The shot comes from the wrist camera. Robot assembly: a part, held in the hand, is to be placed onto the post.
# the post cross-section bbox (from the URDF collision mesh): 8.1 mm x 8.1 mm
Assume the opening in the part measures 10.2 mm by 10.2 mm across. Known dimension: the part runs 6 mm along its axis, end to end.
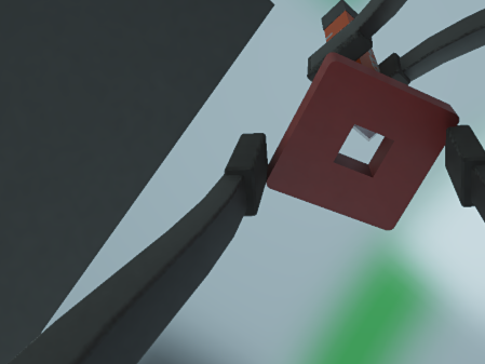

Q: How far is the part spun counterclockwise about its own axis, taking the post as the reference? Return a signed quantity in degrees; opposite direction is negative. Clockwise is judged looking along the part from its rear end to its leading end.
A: 18.0
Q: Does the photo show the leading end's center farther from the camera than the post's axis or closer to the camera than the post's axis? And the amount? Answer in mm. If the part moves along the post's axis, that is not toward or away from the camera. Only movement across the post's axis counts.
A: 2 mm farther
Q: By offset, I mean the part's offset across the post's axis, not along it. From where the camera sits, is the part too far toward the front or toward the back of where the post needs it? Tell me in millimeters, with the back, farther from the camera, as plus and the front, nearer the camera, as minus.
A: +2 mm
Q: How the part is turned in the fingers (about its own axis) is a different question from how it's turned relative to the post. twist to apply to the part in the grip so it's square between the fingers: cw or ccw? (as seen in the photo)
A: ccw
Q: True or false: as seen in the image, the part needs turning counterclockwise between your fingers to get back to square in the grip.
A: True
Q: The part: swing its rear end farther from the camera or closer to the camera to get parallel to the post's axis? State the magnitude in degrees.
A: 4.7° farther
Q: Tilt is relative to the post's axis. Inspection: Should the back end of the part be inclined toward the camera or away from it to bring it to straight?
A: The back end should be inclined 4.7° away from the camera.
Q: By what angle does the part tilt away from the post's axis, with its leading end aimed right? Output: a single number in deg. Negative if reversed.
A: -3.2
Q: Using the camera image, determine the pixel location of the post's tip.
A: [370, 123]
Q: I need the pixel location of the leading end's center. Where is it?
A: [359, 138]
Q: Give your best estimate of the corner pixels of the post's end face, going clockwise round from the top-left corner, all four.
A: [352, 124], [371, 107], [388, 122], [369, 138]
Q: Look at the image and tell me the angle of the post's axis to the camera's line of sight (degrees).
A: 32.9
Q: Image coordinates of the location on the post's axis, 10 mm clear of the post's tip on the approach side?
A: [376, 147]
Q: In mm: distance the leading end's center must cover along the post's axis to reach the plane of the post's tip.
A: 2 mm
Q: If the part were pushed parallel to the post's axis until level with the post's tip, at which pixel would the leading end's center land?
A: [358, 133]
